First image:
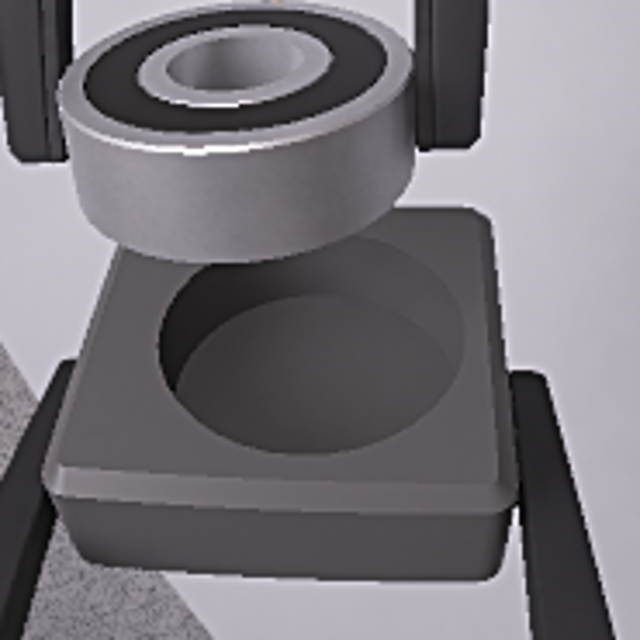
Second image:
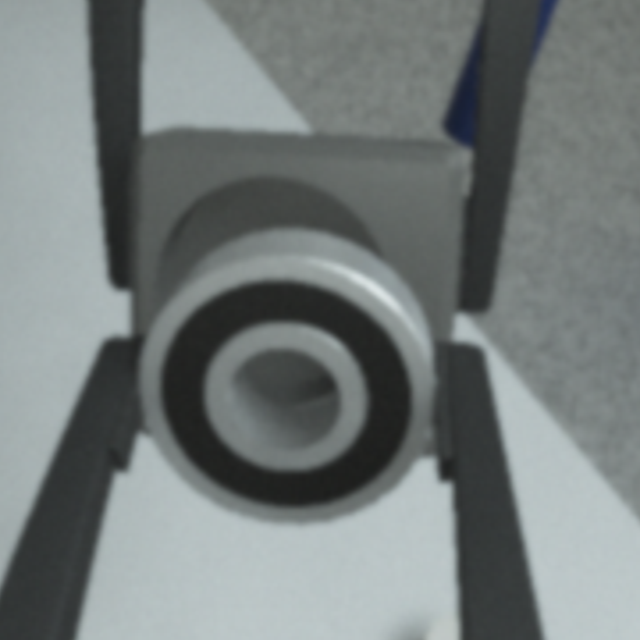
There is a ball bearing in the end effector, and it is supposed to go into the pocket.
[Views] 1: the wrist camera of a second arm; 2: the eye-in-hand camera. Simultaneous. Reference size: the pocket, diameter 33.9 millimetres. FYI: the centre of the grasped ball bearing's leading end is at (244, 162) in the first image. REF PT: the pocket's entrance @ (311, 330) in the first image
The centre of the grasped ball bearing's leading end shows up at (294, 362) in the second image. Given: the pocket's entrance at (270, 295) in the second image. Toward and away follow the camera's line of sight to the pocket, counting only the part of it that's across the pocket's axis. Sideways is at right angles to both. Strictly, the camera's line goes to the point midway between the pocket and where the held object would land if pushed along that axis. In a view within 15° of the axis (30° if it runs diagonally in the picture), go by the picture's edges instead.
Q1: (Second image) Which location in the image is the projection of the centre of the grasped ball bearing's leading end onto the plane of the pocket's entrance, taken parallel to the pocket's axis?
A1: (311, 319)

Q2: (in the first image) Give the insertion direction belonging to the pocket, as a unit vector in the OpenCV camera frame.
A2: [-0.04, 0.77, 0.64]

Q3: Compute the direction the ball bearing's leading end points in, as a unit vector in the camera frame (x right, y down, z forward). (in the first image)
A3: [-0.01, 0.83, 0.56]

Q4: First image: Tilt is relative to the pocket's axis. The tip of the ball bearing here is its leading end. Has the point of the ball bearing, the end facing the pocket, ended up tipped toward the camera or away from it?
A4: Toward the camera

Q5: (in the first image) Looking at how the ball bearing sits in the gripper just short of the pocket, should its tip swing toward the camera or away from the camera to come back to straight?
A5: Its tip should swing 5.6° away from the camera.

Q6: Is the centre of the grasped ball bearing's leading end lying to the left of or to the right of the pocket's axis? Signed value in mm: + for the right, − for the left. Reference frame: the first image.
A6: -5.3

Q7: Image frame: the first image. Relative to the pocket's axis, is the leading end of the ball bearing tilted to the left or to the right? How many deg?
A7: 0.4° right

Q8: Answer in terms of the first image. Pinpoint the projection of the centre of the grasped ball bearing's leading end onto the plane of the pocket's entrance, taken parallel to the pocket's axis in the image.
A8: (260, 308)

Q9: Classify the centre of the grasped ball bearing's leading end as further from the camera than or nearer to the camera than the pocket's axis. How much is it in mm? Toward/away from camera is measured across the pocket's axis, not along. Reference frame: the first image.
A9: 4.1 mm further

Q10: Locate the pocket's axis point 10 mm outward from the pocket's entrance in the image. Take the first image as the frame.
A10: (306, 262)

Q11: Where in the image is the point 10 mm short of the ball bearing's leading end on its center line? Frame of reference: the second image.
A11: (285, 397)

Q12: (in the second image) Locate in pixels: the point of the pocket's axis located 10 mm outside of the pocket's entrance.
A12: (259, 312)

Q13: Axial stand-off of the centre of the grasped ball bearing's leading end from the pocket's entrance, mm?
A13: 20.1 mm

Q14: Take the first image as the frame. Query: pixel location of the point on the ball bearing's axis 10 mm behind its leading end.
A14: (235, 69)

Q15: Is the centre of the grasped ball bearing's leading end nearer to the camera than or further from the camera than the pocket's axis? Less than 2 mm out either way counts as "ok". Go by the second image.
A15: ok

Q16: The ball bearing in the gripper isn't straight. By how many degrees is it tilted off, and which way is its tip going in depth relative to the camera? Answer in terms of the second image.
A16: 4.4°, tip toward the camera

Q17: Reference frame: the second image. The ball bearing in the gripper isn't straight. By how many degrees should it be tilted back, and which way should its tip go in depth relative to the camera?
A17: 4.4°, tip away from the camera
